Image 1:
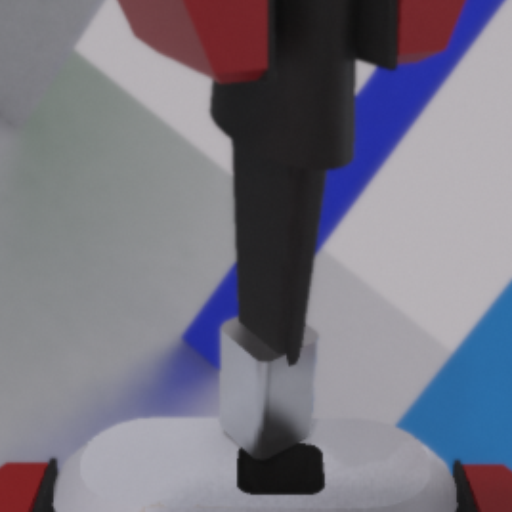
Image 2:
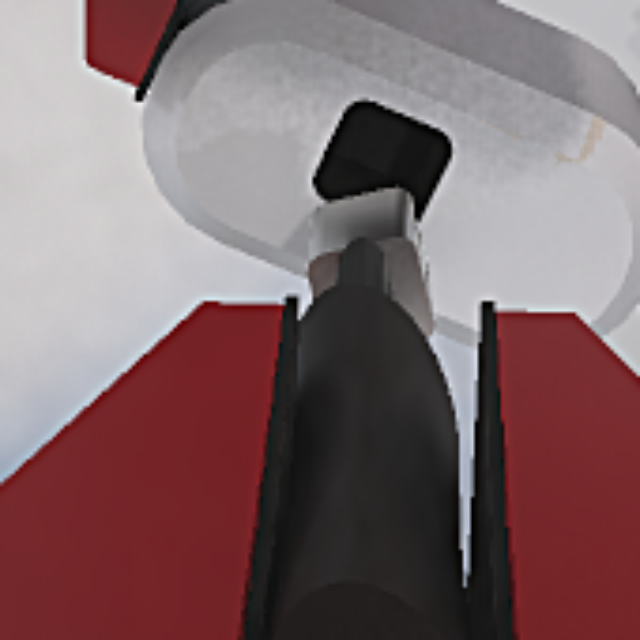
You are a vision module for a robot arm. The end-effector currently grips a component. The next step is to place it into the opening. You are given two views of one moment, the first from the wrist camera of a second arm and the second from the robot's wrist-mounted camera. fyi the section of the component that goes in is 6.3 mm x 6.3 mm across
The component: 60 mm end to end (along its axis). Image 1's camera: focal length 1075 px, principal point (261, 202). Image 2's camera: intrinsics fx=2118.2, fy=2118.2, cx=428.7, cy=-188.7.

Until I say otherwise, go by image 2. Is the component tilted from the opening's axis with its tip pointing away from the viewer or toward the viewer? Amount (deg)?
Away, 9°
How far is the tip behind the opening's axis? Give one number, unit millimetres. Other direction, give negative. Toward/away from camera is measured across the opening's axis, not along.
4.8
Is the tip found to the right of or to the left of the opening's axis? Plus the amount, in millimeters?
Left, 0.4 mm
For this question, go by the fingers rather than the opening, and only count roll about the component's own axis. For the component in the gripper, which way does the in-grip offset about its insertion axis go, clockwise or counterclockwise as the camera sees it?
counterclockwise
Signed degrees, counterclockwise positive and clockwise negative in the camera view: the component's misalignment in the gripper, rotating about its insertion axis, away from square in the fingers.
15°
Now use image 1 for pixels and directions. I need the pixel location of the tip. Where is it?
(265, 429)
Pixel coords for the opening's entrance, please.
(280, 468)
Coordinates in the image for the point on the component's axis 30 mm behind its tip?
(280, 117)
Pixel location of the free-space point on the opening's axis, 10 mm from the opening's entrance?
(282, 362)
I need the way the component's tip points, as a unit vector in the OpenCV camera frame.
[-0.04, 0.86, 0.50]
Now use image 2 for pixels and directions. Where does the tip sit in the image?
(370, 243)
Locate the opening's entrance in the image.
(382, 165)
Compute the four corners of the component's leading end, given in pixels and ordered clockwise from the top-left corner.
(307, 206), (408, 182), (431, 280), (331, 303)
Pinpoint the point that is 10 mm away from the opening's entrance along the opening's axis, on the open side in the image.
(377, 238)
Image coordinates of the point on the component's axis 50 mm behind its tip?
(377, 633)
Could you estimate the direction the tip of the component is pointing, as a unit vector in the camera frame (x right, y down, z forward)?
[-0.03, -0.09, 1.00]
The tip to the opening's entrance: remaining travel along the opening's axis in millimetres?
0.7 mm
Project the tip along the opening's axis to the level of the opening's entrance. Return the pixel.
(370, 237)
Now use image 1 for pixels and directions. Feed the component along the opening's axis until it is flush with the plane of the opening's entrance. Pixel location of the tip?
(265, 436)
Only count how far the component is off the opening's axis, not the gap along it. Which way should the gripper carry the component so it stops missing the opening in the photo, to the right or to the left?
It should carry it to the right.
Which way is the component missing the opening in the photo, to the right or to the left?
It's missing it to the left.
